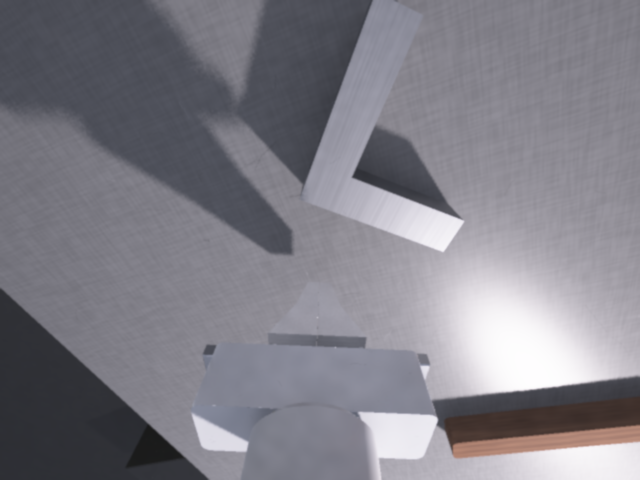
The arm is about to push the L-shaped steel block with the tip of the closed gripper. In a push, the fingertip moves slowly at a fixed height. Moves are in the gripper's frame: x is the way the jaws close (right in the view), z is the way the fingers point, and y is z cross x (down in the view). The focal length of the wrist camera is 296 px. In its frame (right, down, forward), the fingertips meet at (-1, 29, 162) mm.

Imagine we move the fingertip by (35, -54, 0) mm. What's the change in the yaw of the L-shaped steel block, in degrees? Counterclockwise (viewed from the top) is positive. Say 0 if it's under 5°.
21

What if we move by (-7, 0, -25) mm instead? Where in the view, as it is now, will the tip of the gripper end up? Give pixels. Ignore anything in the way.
(303, 325)

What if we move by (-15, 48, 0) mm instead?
(292, 351)

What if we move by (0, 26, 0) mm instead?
(317, 326)

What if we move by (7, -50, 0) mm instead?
(337, 207)
